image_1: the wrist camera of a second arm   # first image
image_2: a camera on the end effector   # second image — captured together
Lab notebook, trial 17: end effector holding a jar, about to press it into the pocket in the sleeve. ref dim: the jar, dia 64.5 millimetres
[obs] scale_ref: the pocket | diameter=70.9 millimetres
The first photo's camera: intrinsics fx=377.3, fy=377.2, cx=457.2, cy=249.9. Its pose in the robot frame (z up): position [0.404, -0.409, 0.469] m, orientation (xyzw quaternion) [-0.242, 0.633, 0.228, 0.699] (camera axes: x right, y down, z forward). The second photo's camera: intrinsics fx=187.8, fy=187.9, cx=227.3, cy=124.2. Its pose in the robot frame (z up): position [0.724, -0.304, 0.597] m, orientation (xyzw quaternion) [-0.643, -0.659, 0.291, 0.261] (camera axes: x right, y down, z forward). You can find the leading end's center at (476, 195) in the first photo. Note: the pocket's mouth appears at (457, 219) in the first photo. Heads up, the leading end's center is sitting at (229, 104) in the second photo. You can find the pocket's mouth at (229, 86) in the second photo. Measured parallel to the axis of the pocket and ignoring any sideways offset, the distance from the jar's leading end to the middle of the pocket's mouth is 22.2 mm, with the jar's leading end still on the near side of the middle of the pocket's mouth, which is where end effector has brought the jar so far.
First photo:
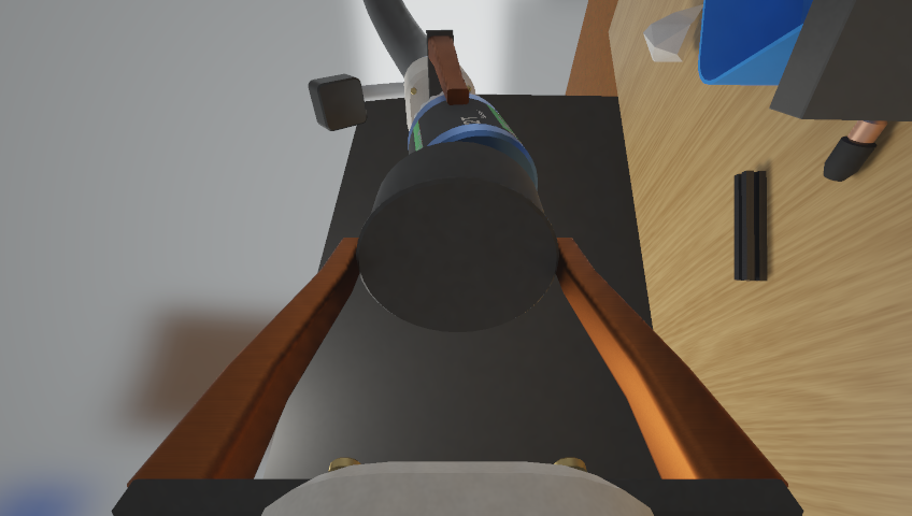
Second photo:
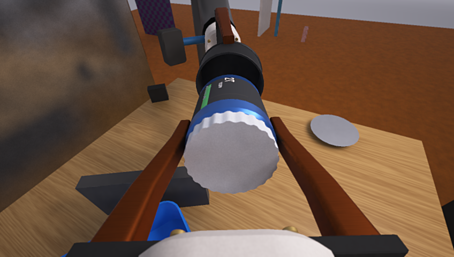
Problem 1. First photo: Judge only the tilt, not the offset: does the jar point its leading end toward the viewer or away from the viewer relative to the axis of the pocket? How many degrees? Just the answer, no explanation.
3° toward
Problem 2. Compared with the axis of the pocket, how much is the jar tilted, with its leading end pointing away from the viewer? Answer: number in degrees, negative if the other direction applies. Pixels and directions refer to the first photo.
-3
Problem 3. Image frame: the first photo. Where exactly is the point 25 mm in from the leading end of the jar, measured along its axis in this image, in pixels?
(468, 174)
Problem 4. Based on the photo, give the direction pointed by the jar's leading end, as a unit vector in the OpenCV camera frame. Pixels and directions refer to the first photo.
[0.13, 0.58, -0.80]
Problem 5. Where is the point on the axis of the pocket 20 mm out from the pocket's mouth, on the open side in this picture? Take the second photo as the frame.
(228, 95)
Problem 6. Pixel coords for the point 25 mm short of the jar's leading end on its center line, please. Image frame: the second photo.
(229, 116)
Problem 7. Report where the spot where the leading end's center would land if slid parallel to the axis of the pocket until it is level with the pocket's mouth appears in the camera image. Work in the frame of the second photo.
(230, 94)
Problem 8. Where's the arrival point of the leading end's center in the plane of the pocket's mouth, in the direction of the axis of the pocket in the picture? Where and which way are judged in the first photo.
(478, 220)
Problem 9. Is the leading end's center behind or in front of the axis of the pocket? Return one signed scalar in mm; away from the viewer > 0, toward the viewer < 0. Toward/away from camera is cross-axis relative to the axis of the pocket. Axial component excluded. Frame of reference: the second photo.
9.4
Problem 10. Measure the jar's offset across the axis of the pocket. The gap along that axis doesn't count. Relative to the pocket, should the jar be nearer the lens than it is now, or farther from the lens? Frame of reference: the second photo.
Nearer
